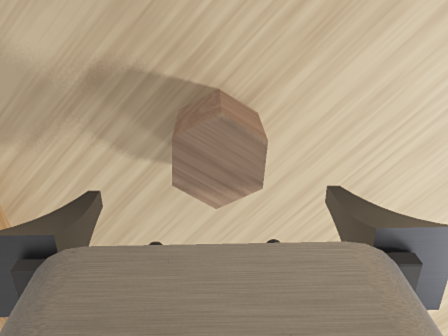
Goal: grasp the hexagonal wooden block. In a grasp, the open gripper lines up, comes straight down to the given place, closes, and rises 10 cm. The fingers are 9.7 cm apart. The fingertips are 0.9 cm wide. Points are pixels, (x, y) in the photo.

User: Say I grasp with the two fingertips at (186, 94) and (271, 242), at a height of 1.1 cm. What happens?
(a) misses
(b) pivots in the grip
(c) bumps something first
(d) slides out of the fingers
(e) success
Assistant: e
